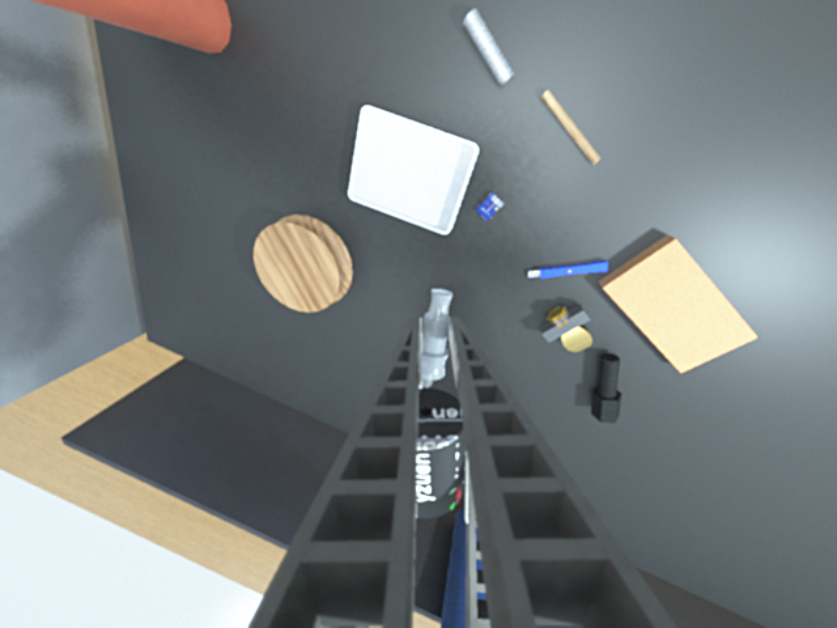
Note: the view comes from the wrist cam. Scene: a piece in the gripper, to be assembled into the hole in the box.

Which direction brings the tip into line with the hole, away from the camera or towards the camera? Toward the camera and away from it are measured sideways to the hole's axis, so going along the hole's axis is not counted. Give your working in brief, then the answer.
Tip at (425, 384), hole at (426, 410)
Gap along the axis ≈ 17.7 mm
Pushed straight in, it lands at (426, 414)
Its miss has a component of 3.3 px towards the camera
Scale that way ≈ 1.44 px/mm
Offset = 3.3 / 1.44 = 2.3 mm
Answer: away

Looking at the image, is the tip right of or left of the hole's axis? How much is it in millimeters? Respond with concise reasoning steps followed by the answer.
Tip at (425, 384), hole at (426, 410)
Gap along the axis ≈ 17.7 mm
Pushed straight in, it lands at (426, 414)
Its miss has a component of 0.0 px right
Scale that way ≈ 2.03 px/mm
Offset = 0.0 / 2.03 = 0.0 mm
Answer: 0.0 mm

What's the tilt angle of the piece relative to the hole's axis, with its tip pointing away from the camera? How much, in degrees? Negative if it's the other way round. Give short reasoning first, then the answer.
If it were straight, the piece would be seen about 52° from end-on
It's seen about 58° from end-on
Its rear end leans 58 - 52 = 6° away from the camera, so its tip points towards the camera
Answer: -6

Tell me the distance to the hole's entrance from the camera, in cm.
16.1 cm

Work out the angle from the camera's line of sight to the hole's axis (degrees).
48°

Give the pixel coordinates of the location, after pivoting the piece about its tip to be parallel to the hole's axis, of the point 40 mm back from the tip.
(423, 306)
